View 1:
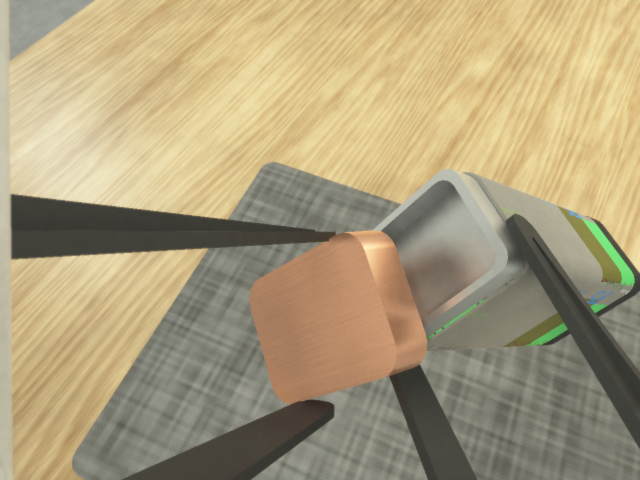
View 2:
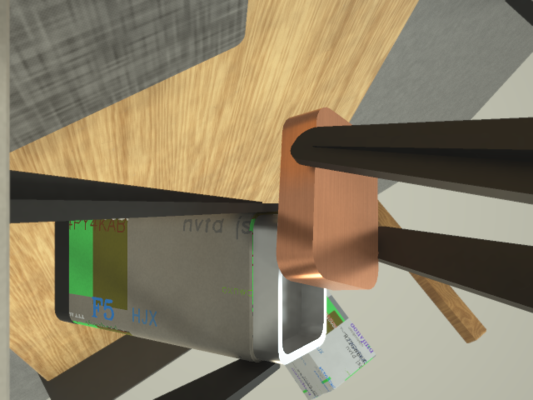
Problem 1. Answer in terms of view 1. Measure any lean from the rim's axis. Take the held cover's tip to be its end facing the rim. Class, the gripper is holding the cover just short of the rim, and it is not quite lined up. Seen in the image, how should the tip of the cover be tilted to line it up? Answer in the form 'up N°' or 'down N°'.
down 9°
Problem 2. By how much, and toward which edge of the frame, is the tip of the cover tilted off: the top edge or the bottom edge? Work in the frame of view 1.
9° toward the top edge
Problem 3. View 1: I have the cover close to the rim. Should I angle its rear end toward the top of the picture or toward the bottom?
Top
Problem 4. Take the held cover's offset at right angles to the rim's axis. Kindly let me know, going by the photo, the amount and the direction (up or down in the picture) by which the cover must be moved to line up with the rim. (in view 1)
Up, 16.7 mm
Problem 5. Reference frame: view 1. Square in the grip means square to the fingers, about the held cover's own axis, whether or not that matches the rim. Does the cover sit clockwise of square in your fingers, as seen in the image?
No
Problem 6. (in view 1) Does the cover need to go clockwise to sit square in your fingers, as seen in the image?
Yes
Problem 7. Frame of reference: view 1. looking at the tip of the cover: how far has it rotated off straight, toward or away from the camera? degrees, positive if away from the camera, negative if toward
-3°
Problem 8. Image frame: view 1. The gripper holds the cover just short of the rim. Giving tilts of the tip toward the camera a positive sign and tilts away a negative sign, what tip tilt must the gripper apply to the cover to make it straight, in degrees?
-3°
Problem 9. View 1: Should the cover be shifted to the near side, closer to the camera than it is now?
Yes
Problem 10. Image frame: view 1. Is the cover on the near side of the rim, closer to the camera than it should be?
No
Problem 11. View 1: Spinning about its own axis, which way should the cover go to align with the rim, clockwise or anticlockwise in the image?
It should go anticlockwise.
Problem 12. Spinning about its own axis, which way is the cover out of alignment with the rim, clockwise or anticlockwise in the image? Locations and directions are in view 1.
It's out clockwise.
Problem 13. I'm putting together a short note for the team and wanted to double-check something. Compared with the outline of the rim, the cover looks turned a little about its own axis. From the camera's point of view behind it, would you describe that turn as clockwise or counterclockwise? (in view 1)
Clockwise
